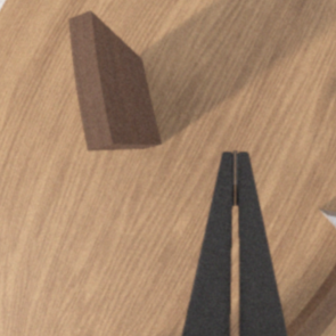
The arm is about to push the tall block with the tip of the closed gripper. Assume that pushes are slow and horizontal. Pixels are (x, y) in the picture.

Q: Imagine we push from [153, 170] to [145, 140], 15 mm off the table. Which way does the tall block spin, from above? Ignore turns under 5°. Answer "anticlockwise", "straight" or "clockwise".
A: straight
